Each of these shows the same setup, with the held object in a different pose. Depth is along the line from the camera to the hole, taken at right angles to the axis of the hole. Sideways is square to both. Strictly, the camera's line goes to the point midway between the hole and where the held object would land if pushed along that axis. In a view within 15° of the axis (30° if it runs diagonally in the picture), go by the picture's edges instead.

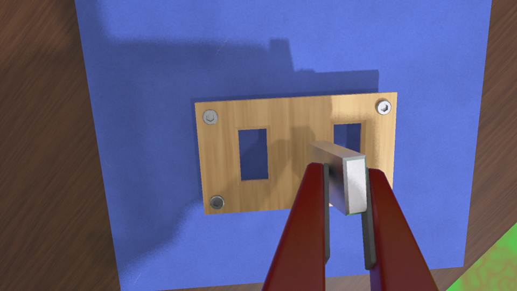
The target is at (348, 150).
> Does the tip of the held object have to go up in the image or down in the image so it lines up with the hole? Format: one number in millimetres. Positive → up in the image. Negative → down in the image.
2.3
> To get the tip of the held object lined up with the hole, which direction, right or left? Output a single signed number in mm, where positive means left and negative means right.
-14.7
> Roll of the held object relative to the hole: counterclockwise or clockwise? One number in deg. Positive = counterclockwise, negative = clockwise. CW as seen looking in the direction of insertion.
2
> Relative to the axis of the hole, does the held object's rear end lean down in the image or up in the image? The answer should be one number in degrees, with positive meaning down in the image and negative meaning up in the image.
-7
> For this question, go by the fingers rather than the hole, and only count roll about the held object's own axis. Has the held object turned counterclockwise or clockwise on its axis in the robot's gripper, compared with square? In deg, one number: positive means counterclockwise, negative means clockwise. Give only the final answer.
11
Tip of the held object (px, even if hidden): (315, 163)

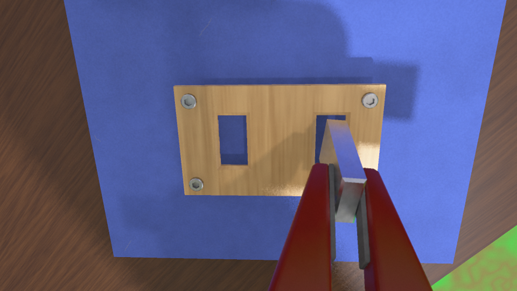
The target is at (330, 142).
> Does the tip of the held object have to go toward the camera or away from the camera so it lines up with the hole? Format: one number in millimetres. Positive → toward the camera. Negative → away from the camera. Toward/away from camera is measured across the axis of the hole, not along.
-2.8
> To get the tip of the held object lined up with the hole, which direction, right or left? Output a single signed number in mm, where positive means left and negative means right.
1.0
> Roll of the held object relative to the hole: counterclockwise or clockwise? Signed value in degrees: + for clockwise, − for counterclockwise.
6
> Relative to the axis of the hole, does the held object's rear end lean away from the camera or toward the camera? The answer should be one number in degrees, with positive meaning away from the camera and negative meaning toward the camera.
11
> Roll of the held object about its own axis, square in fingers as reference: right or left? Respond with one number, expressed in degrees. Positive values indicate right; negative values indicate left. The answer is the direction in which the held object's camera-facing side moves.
0
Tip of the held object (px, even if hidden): (332, 139)

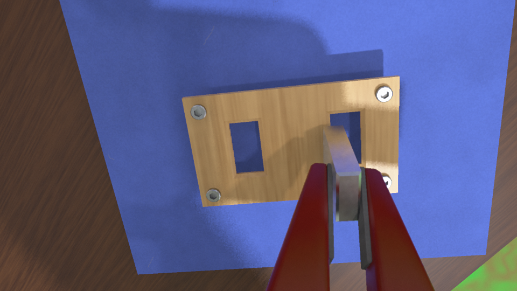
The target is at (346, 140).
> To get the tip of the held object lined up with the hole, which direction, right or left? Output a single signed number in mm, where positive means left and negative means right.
-5.5
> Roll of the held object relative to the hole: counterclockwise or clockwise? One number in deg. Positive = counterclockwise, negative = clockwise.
-2
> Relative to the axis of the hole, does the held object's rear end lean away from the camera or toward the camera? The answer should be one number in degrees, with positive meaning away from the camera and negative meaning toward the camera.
4
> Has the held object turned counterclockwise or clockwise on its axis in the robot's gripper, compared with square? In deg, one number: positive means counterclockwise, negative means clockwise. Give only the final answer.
9
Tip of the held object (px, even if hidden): (332, 146)

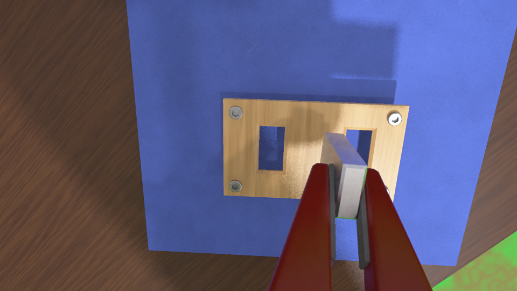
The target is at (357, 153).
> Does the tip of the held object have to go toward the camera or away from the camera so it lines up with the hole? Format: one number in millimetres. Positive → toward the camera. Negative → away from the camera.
-14.5
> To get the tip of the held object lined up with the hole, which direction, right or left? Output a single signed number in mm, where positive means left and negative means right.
-10.0
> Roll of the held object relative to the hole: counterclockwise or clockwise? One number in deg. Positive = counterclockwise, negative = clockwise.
-3
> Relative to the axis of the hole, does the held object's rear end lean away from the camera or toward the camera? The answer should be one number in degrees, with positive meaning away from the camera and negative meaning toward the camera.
-2
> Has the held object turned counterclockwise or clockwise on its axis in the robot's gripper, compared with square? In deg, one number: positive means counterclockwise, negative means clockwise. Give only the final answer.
0
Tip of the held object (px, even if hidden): (330, 154)

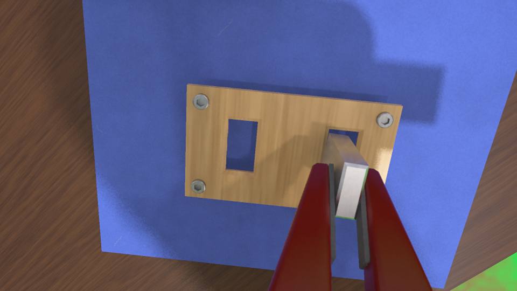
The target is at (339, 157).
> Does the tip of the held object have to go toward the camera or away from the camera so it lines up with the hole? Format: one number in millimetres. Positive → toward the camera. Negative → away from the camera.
-2.0
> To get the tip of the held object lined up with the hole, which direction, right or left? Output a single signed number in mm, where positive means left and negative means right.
-1.9
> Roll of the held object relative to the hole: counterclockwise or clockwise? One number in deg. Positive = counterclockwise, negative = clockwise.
-3
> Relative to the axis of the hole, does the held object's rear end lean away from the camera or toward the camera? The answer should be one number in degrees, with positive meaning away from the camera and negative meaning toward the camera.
-5
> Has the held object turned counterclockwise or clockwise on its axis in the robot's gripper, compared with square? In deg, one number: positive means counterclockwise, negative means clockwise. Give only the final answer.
-3
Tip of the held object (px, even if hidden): (333, 155)

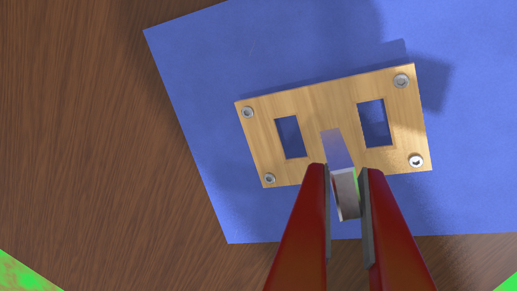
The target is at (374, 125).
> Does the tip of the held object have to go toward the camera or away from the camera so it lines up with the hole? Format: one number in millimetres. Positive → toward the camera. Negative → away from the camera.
3.8
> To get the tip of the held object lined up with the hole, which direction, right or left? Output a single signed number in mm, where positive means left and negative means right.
-12.5
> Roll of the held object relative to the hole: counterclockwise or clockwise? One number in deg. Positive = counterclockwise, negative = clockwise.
-3
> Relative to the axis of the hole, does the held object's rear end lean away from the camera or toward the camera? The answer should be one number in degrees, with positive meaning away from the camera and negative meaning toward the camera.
-7
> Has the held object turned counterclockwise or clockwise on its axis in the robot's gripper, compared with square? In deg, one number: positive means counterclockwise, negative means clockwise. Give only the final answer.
19
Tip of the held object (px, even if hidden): (332, 149)
